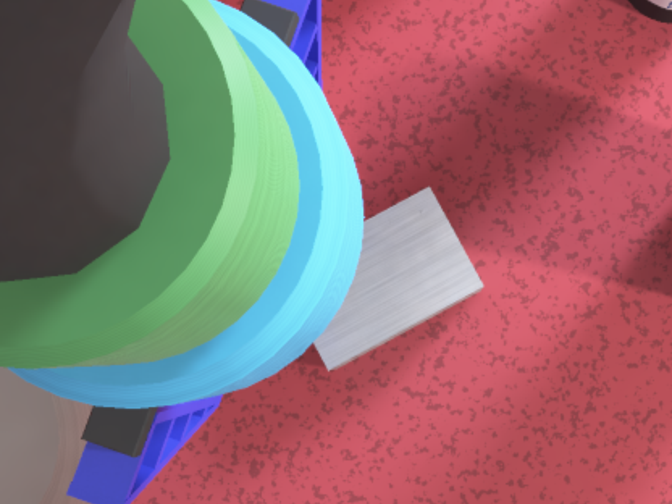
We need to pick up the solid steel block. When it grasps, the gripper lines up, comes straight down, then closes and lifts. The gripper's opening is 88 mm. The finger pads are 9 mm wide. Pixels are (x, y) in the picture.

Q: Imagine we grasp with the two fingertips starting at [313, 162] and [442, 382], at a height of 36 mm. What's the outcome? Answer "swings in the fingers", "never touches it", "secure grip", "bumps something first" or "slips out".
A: never touches it
